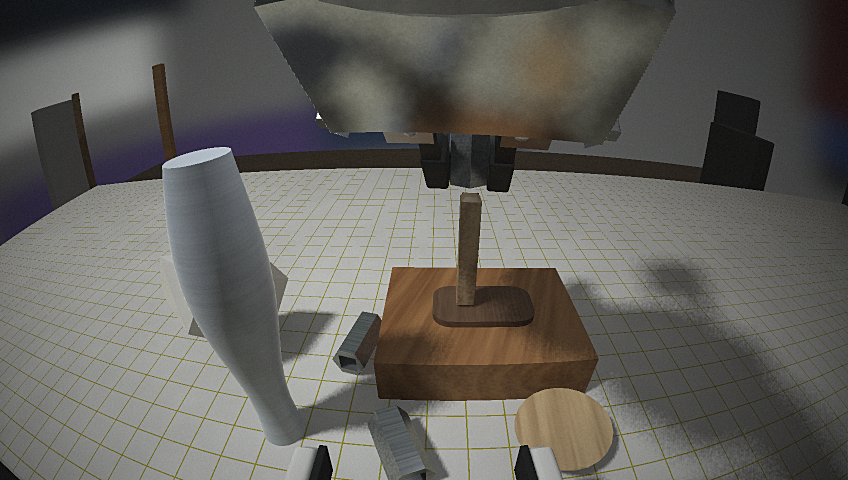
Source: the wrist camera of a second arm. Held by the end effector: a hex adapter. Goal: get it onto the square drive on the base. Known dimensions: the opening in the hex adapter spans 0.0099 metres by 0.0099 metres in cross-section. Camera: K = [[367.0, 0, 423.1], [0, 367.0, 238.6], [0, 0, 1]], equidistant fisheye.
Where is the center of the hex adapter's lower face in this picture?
x=467, y=181
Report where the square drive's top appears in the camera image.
x=471, y=194
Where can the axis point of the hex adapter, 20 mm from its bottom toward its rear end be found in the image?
x=469, y=138
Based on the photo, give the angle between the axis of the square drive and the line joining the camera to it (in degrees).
70°
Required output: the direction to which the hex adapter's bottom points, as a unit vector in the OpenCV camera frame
[0.00, 0.89, 0.46]
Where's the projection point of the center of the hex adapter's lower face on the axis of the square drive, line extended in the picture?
x=471, y=182
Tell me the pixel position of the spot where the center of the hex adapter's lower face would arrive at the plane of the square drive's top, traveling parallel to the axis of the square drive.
x=467, y=194
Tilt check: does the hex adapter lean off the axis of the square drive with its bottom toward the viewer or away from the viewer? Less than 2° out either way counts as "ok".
ok
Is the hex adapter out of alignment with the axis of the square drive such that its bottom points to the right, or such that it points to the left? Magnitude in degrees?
0°
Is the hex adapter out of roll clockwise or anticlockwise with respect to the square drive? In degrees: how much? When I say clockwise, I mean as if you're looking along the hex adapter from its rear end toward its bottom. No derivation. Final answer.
Anticlockwise, 1°
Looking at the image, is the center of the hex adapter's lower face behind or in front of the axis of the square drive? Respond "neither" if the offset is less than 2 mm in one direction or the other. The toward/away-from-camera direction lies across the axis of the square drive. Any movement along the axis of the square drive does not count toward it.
neither
